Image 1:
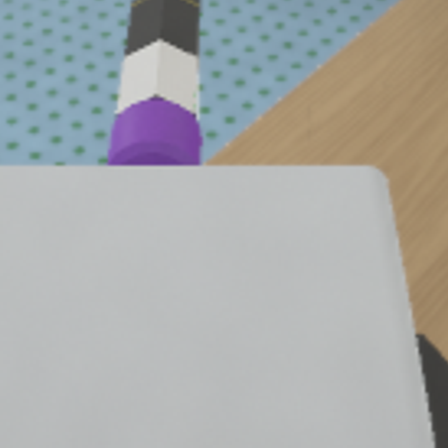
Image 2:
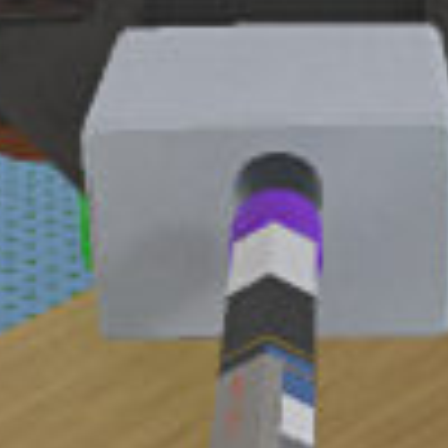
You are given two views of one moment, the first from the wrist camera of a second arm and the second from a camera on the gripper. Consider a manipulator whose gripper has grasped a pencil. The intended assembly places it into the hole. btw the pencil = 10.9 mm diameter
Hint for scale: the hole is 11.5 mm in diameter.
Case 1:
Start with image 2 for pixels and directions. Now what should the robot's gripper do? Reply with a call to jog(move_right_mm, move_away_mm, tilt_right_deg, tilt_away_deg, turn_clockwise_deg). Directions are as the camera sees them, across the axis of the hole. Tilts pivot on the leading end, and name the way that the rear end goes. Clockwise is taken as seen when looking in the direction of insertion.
jog(-0.1, -0.2, 0, 0, 0)
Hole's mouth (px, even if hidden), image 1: [149, 237]
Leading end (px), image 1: [152, 185]
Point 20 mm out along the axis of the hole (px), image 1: [157, 133]
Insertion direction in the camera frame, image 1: [0.00, 0.61, -0.79]
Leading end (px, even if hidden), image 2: [277, 227]
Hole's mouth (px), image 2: [278, 194]
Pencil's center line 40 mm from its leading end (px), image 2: [267, 392]
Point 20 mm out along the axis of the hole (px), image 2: [273, 261]
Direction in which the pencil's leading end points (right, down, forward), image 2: [-0.02, -0.60, 0.80]
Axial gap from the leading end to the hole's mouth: 9.8 mm
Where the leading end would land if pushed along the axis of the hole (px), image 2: [278, 195]
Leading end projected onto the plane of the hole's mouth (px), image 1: [148, 239]
